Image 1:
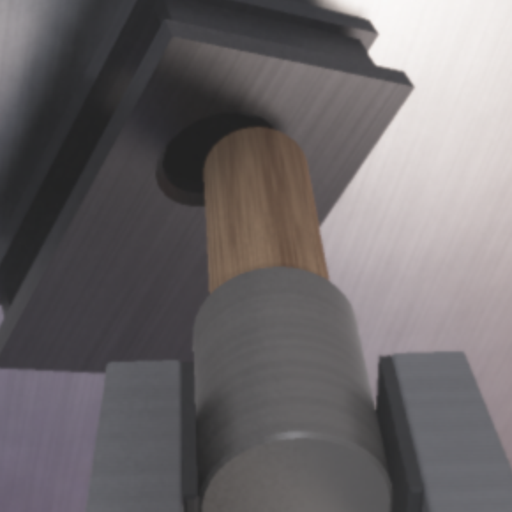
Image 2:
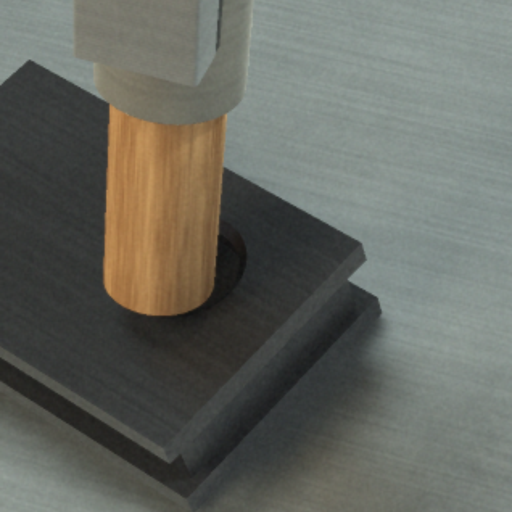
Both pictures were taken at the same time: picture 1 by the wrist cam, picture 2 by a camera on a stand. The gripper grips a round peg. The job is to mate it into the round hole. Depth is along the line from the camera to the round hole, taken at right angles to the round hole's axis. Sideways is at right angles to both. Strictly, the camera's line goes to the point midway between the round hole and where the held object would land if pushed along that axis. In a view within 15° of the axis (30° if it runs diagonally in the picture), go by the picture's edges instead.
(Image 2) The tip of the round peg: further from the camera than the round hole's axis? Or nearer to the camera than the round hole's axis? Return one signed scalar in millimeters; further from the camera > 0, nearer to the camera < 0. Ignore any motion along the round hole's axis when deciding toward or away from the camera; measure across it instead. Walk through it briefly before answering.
Image 2: leading end at (158, 280), round hole at (181, 265)
Image 1: leading end at (255, 171), round hole at (217, 160)
Let g be the gap along the axis, d the offset away from image 2's camera, and s the offset to the right in image 2
s ≈ -4.4 mm
In image 2 it looks -1.0 mm out along the axis: 0.66 g + 0.75 d + 0.01 s = -1.0
In image 1 it looks 5.2 mm across the axis (right is positive): -0.96 d - 0.28 s = 5.2
Solving: g = 3.2 mm, d = -4.1 mm
So: -4.1
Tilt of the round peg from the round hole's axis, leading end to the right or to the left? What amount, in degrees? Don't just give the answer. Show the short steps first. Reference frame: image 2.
Leading end at (158, 280)
30 mm back along its center line: (167, 134)
If it were straight, that would be at (109, 162)
The difference has a component of 64.0 px to the right
At about 6.53 px/mm, that's 64.0 / 6.53 = 9.8 mm
Its back end leans asin(9.8 / 30) = 19° that way, so its leading end points to the left
So: 19 degrees left
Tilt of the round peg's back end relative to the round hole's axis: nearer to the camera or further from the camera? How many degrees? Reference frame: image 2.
6 degrees further
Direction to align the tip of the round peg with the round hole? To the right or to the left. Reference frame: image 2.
right
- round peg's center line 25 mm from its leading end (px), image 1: (266, 263)
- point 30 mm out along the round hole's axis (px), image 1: (277, 296)
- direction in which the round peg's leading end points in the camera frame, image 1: [-0.02, -0.43, 0.90]
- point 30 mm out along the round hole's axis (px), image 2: (134, 148)
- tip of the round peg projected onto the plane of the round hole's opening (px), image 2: (163, 291)
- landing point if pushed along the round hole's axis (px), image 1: (249, 159)
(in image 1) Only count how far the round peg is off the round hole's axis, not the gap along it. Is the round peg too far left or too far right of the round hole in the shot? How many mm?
Right, 5.1 mm
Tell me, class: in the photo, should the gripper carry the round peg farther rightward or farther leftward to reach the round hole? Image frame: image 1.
It should carry it farther leftward.
